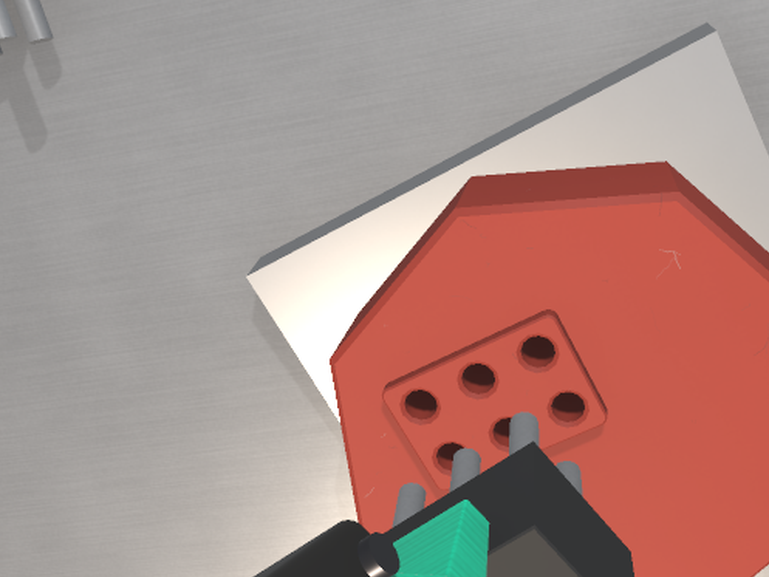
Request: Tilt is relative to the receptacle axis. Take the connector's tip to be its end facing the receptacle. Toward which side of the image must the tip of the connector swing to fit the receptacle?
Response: Right
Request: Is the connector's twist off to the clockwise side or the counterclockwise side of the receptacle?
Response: counterclockwise
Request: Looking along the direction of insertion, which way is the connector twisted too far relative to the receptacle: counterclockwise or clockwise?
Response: counterclockwise
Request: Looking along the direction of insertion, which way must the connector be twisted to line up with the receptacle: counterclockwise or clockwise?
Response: clockwise
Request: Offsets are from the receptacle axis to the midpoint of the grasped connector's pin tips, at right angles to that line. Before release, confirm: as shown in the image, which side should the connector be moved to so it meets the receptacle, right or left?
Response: Left
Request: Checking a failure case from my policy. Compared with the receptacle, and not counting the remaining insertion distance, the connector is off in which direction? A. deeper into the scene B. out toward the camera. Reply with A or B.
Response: A
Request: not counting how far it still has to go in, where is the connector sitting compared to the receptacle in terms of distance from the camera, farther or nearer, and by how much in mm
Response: farther, 7.6 mm
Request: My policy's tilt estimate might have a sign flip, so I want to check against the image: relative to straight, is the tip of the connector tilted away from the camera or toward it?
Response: The tip is tilted toward the camera.
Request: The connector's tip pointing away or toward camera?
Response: toward
